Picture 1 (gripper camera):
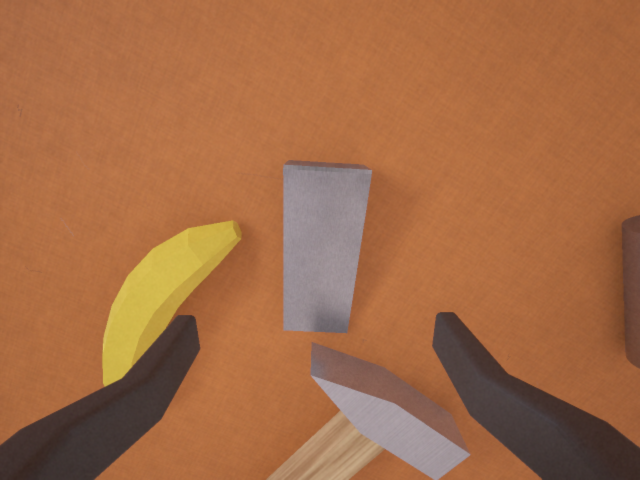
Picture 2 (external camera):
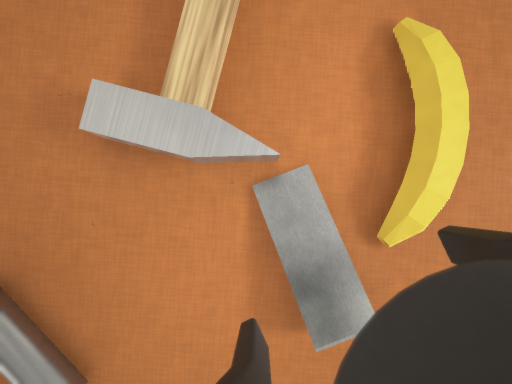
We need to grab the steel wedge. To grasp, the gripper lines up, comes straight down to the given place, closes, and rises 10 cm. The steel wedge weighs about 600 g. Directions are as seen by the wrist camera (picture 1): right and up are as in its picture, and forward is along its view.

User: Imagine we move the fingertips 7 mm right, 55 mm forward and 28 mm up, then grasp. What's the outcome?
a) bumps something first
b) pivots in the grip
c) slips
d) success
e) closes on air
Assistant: e
